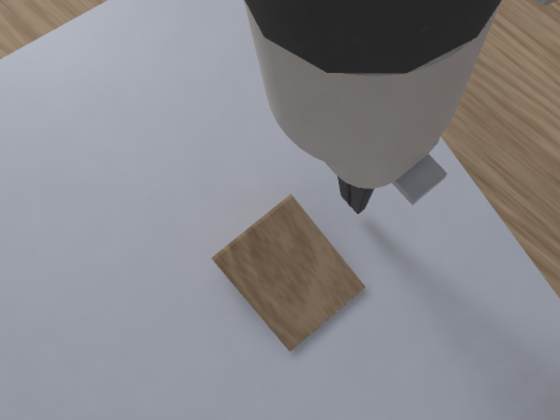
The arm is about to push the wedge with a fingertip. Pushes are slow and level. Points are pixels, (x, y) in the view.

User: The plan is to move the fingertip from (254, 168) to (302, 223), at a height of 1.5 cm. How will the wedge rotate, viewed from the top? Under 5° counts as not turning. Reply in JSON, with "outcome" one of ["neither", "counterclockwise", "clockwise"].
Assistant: {"outcome": "clockwise"}
